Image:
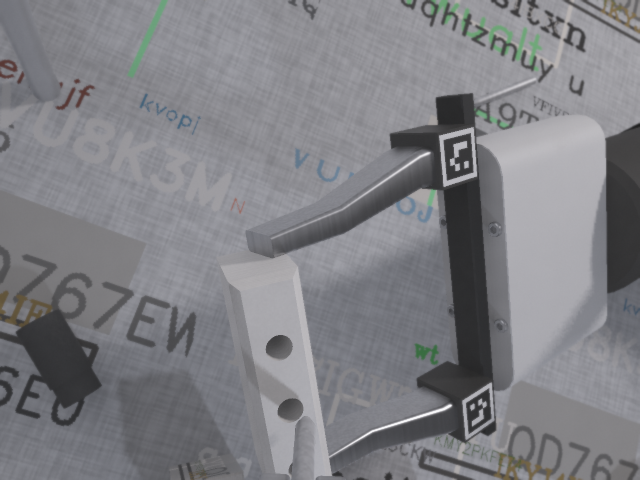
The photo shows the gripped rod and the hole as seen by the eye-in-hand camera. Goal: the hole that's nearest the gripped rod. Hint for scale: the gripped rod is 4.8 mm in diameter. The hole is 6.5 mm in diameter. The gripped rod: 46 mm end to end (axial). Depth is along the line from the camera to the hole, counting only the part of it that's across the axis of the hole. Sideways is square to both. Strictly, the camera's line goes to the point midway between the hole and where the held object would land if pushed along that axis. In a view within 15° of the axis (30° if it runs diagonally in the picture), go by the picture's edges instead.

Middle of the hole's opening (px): (290, 410)
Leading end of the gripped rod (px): (305, 419)
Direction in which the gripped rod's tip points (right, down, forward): [0.01, -0.31, 0.95]
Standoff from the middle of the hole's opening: 2.4 mm
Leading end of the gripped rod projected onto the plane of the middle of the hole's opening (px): (303, 414)
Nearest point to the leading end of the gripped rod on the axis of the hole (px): (292, 415)
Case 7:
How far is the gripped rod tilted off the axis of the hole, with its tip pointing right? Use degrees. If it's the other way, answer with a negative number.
18
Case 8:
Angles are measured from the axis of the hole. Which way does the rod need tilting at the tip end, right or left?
Left
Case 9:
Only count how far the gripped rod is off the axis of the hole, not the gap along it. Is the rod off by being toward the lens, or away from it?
Away from the lens, 2.8 mm.
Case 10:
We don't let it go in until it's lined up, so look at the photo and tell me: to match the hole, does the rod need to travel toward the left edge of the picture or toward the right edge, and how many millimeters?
Toward the left edge, 2.3 mm
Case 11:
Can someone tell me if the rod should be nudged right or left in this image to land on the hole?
It should be nudged left.
